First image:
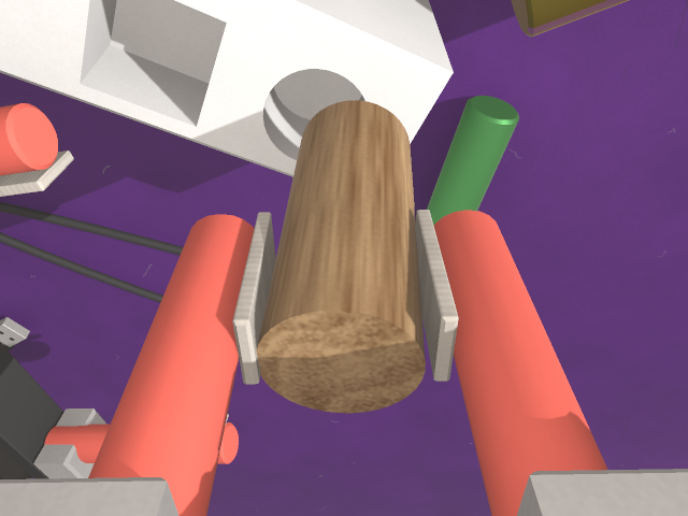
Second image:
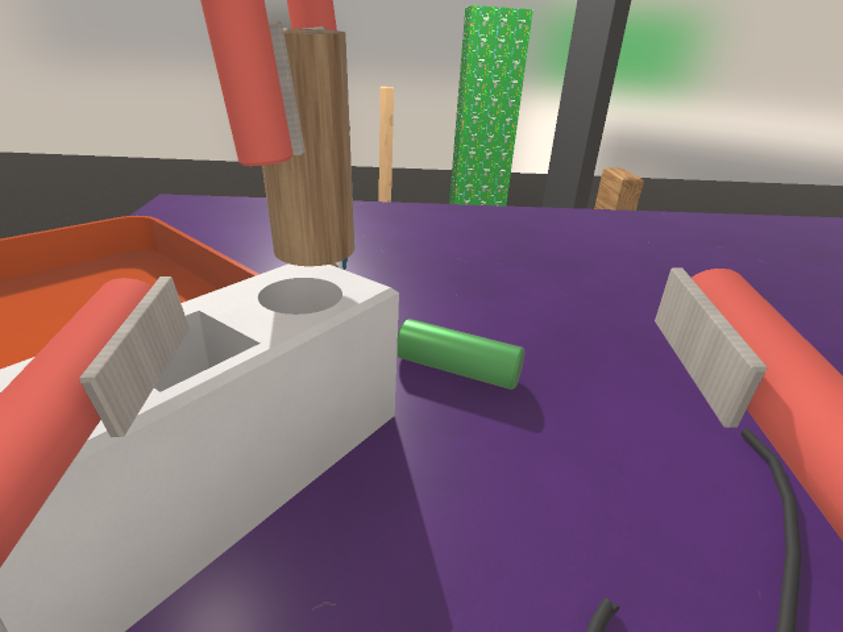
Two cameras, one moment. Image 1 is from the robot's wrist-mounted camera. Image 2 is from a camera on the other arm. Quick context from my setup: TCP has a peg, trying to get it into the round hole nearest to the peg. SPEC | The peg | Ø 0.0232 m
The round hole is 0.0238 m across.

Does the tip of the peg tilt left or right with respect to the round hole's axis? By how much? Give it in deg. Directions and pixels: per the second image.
2° right
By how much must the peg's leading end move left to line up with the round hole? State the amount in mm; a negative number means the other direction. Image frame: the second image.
+4.7
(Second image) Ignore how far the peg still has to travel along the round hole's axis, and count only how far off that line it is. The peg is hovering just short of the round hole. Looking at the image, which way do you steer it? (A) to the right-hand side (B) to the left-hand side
B
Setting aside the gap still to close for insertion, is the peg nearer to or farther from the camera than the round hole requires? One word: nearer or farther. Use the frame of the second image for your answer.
farther
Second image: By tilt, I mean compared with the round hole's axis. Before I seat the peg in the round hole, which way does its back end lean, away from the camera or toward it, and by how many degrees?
Toward the camera, by 3 degrees.
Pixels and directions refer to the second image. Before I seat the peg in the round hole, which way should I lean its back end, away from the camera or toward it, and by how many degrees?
Away from the camera, by 3 degrees.
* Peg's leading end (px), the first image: (355, 151)
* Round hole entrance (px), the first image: (316, 119)
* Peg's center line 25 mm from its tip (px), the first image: (349, 225)
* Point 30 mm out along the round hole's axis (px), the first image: (310, 201)
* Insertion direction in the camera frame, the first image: [0.00, -0.69, 0.73]
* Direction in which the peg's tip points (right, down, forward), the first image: [0.05, -0.68, 0.74]
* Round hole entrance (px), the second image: (300, 294)
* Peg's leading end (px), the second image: (314, 248)
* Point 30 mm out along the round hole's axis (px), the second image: (293, 191)
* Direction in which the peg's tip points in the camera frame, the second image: [-0.03, 0.85, 0.52]
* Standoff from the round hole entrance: 11.1 mm
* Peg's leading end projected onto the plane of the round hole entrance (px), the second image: (316, 283)
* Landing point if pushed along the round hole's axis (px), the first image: (354, 124)
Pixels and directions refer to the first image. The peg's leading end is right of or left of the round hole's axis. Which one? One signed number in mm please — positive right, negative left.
+8.6
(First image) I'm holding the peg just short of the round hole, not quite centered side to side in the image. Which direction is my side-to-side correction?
Leftward.
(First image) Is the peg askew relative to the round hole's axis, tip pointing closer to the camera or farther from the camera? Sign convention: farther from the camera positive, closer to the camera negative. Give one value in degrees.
+1
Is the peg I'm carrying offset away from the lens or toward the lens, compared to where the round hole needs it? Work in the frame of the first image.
It's offset away from the lens.
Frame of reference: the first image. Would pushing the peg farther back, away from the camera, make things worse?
Yes
